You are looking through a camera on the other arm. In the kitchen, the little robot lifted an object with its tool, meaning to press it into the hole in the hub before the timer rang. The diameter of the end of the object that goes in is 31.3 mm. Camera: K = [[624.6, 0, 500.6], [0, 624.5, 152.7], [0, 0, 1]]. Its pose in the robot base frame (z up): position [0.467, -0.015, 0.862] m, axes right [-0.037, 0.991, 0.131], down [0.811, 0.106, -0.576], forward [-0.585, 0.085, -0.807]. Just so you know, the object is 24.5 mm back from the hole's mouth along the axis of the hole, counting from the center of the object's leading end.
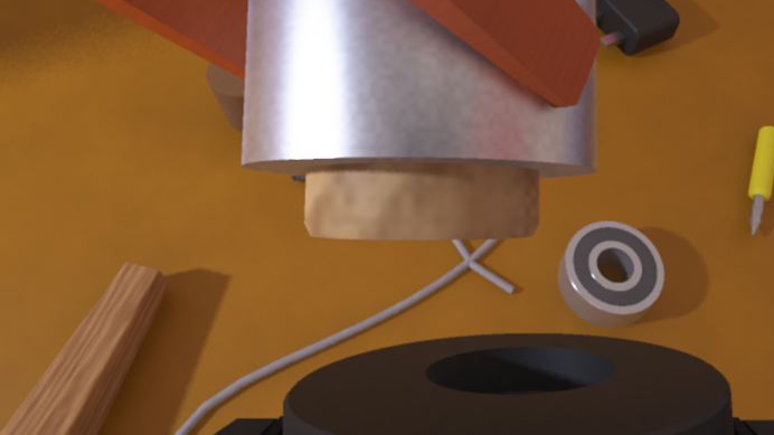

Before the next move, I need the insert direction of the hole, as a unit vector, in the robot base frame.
[0.86, 0.13, -0.49]
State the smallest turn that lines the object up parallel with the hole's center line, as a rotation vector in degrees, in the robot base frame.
[1, 0, 2]
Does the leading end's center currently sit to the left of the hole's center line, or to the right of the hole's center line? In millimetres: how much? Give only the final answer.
14 mm left
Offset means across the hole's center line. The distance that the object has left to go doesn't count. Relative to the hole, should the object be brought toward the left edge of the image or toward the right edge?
It should be brought toward the right edge.
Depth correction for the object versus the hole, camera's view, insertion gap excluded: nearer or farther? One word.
farther
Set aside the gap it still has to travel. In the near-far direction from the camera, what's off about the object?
It's too near the camera.
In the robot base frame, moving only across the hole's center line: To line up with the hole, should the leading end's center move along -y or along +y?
+y
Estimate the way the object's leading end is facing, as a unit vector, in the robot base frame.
[0.86, 0.09, -0.50]
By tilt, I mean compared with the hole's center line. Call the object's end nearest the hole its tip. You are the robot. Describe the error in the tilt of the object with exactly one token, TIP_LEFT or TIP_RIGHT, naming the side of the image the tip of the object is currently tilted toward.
TIP_LEFT
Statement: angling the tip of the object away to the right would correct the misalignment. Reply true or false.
true
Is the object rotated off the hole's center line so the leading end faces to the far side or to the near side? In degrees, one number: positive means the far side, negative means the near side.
0.3
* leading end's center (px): (424, 234)
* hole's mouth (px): (520, 367)
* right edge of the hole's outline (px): (614, 362)
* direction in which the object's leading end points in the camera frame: [0.00, 1.00, -0.09]
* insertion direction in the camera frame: [0.03, 0.99, -0.10]
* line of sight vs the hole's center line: 76.5 deg
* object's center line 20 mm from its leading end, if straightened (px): (421, 90)
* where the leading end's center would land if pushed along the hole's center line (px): (428, 421)
